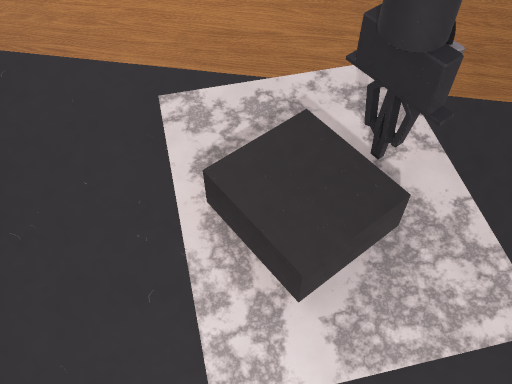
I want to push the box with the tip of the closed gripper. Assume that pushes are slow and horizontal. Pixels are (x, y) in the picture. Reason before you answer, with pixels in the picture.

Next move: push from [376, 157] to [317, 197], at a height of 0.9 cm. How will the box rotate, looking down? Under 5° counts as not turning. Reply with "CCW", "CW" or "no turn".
Center of mass: [302, 198]
The line of the push goes through the center of mass.
That leaves almost no lever to turn it.
Answer: no turn
